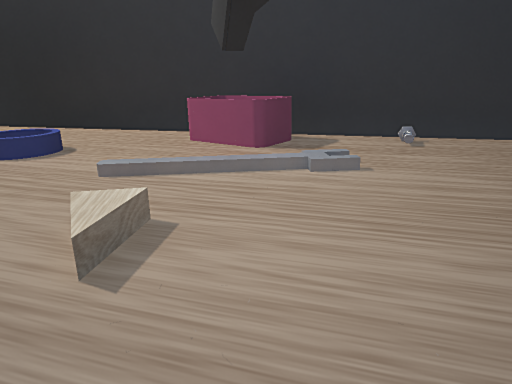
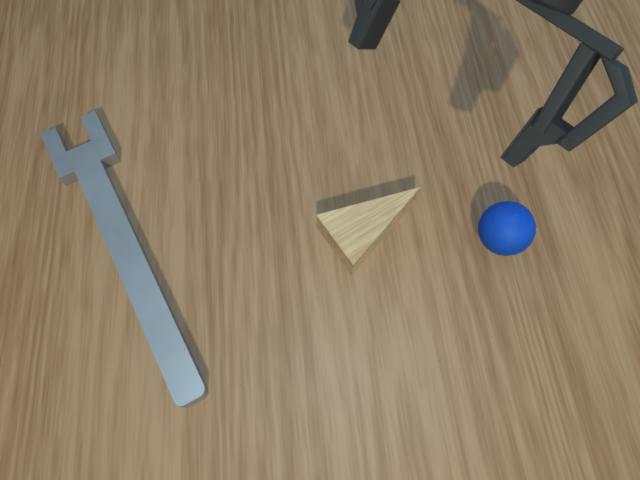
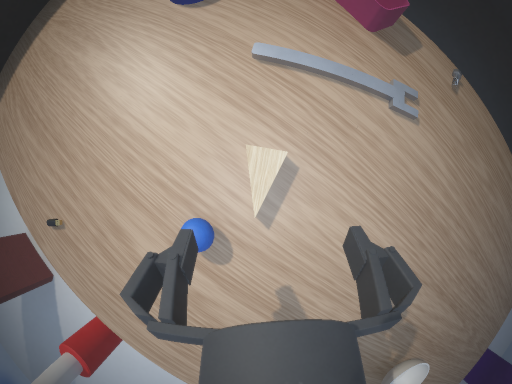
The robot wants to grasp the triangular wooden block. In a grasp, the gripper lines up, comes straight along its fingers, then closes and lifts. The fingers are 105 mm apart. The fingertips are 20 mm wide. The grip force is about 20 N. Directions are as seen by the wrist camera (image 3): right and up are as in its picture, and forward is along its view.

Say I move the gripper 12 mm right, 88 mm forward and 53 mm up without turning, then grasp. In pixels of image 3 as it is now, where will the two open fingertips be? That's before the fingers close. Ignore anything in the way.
[228, 173] and [324, 172]

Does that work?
Yes.
